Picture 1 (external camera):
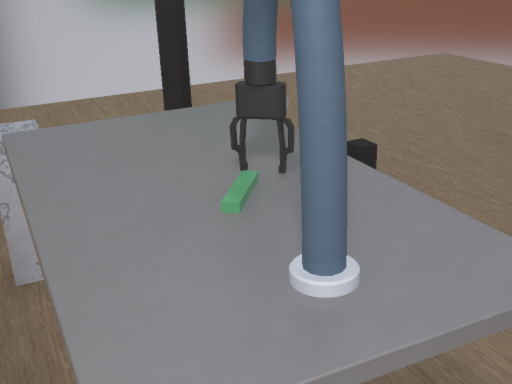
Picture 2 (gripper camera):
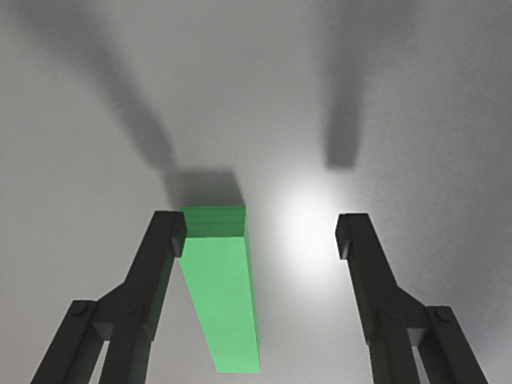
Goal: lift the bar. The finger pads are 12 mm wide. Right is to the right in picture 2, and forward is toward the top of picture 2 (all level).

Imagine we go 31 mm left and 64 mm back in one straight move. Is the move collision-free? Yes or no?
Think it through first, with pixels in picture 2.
Path of the gripper's tip: [260, 222] to [202, 302]
Height above the table: 17 mm to 17 mm
After 3 mm, a finger hits the bar at [184, 238].
Answer: No
